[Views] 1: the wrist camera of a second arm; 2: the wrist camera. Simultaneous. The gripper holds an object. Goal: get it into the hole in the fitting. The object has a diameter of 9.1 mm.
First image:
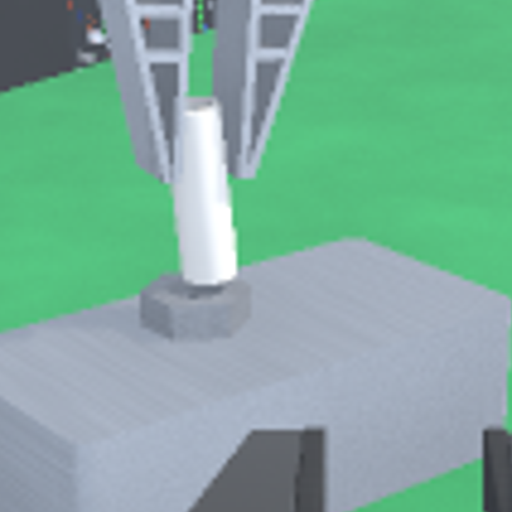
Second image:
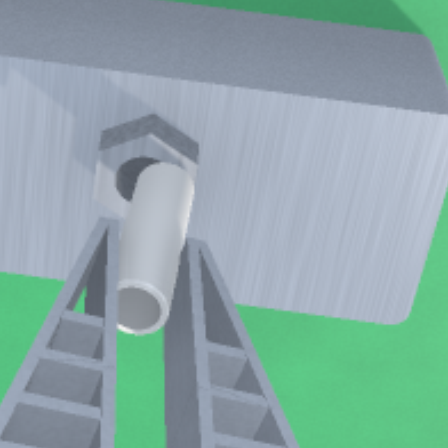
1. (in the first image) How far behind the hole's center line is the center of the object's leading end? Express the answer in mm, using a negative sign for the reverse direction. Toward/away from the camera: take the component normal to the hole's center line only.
2
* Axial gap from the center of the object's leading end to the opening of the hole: 1 mm
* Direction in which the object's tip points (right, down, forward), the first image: [0.07, 0.91, 0.42]
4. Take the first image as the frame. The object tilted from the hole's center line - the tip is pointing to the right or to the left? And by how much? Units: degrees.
5° right
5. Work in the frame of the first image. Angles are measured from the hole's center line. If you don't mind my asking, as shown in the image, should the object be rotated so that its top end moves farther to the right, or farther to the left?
Its top end should move 5° farther to the right.
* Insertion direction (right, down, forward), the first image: [-0.01, 0.92, 0.39]
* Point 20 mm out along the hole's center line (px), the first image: (192, 171)
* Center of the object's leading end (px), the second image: (165, 187)
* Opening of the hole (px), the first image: (195, 287)
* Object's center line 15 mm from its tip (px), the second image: (151, 244)
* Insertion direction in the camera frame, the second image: [0.08, -0.45, 0.89]
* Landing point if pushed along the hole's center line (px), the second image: (166, 182)
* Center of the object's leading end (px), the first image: (210, 273)
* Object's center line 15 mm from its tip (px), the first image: (200, 189)
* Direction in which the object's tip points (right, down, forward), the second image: [0.16, -0.42, 0.89]
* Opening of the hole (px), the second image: (144, 181)
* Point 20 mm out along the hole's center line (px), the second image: (134, 263)
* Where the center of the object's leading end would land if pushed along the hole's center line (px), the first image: (210, 282)
